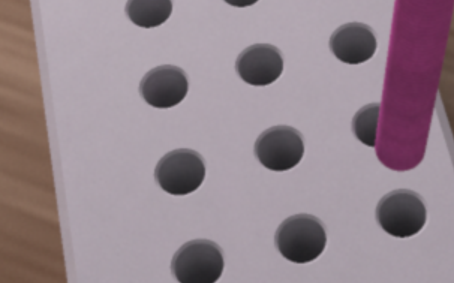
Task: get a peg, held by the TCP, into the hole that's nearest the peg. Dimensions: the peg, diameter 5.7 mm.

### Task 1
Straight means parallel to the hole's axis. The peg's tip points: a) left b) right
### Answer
a
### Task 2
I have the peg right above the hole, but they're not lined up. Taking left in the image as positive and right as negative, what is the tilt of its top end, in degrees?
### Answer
-5.2°
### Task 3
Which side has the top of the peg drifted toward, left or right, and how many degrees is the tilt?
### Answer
Right, 5.2°
